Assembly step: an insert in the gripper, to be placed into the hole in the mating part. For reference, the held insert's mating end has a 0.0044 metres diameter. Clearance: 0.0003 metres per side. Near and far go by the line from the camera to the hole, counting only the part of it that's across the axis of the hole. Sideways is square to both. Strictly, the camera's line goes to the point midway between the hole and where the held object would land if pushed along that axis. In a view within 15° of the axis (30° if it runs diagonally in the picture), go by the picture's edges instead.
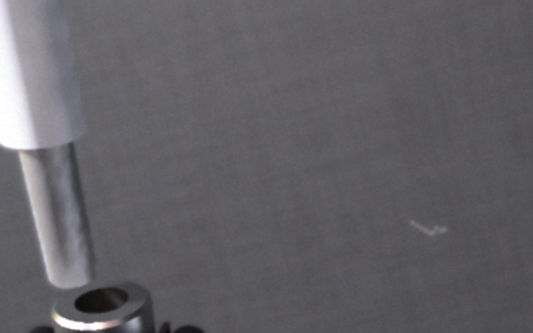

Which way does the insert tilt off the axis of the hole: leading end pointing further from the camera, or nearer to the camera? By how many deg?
further, 5 degrees
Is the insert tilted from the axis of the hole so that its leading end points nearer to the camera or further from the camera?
further
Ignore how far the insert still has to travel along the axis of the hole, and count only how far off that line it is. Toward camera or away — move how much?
0.9 mm toward the camera.
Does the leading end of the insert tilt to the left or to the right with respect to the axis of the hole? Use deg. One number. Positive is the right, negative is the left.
1
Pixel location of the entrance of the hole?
(101, 300)
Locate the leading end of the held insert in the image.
(74, 275)
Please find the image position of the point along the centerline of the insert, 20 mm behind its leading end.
(27, 61)
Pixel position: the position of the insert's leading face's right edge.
(98, 271)
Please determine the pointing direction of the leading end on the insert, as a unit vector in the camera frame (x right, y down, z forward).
[0.00, 0.85, 0.53]
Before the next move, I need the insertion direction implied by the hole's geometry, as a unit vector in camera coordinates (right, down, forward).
[0.00, 0.89, 0.45]
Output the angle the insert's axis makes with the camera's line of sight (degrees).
59 degrees
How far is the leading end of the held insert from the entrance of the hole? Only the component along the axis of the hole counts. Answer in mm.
2.6 mm
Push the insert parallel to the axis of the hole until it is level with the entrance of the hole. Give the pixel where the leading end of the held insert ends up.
(78, 299)
